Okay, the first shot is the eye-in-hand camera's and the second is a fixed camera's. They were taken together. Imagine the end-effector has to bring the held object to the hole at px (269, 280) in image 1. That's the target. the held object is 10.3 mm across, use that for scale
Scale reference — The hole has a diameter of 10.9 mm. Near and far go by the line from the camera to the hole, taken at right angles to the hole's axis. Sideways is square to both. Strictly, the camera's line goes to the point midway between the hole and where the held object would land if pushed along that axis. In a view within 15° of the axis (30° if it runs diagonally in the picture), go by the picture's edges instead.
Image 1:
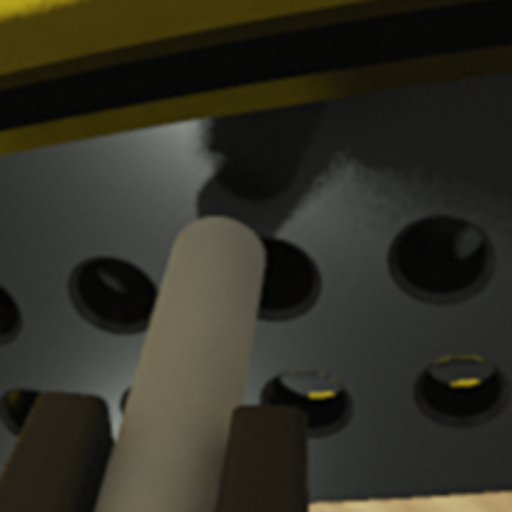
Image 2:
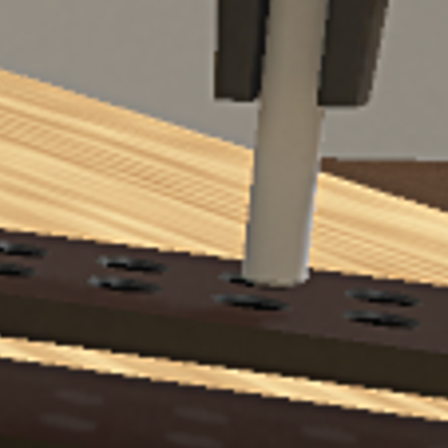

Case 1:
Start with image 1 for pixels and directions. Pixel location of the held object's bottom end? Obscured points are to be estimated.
(220, 251)
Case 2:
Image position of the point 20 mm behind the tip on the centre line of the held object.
(193, 369)
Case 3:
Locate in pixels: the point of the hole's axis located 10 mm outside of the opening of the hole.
(255, 332)
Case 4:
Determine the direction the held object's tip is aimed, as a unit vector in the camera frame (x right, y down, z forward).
[0.12, -0.56, 0.82]
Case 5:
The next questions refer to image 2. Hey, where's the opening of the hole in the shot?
(251, 302)
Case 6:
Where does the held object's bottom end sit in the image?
(273, 282)
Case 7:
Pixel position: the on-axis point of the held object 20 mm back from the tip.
(285, 166)
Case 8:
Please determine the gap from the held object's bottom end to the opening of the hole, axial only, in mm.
5.5
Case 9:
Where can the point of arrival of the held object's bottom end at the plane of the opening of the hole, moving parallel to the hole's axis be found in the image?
(267, 313)
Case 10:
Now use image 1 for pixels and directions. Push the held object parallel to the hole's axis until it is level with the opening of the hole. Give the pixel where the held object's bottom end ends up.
(229, 225)
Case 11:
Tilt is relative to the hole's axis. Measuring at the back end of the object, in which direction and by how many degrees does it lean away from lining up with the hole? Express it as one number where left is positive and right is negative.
-4°
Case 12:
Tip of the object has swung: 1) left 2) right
1
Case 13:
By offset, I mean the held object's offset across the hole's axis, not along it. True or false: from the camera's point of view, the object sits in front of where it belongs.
True
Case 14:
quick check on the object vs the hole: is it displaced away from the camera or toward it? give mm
toward the camera, 6.0 mm
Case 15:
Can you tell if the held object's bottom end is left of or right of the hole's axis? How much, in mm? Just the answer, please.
6.6 mm left
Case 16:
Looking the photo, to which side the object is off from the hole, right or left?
Left
